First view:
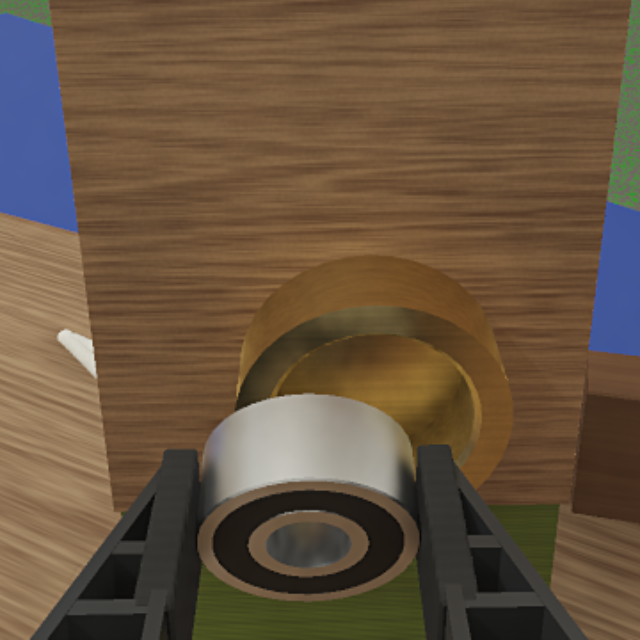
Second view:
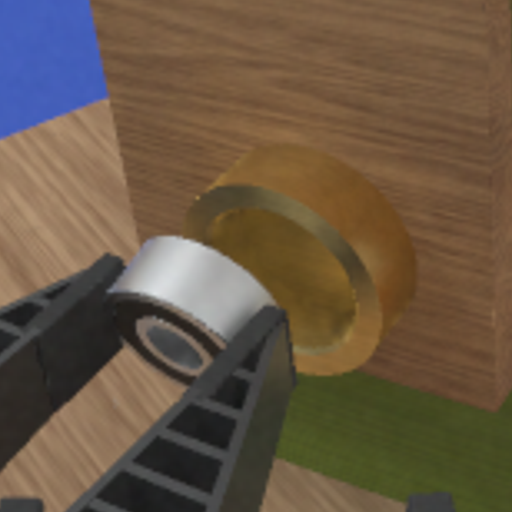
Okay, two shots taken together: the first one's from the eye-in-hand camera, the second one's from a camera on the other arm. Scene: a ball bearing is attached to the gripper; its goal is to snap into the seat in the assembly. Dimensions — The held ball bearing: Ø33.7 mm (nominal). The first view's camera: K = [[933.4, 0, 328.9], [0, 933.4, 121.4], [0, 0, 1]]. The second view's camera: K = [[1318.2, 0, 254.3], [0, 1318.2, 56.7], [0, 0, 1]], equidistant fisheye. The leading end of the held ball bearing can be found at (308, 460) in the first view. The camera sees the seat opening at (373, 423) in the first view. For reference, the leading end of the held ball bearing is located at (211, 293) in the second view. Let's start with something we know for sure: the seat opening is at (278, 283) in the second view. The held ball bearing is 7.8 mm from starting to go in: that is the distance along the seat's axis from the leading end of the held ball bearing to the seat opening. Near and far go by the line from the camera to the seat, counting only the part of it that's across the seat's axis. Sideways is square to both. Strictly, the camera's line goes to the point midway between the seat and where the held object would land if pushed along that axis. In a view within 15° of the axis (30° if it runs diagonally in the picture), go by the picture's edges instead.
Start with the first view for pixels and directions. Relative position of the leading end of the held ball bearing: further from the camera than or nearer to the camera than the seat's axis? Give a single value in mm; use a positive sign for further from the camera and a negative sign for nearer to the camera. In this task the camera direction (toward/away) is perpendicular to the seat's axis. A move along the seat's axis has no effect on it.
0.3
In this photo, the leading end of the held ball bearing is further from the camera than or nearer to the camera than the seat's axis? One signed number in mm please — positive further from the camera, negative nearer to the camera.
0.3
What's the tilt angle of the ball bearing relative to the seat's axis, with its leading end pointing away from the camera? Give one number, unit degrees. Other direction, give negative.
-13.3
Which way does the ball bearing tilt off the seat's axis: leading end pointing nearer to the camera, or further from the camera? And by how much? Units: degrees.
Nearer, 13.3 degrees
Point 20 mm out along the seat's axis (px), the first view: (381, 515)
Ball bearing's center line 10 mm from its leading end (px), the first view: (308, 518)
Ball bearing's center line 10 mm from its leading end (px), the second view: (185, 331)
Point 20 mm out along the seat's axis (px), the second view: (222, 343)
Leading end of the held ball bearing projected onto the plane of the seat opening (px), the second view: (232, 272)
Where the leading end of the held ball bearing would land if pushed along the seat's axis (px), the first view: (308, 427)
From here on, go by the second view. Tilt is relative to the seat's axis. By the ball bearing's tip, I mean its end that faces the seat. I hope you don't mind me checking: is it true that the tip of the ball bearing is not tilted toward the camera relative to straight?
No
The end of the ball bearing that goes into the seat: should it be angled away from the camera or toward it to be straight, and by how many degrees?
Away from the camera, 10.2°
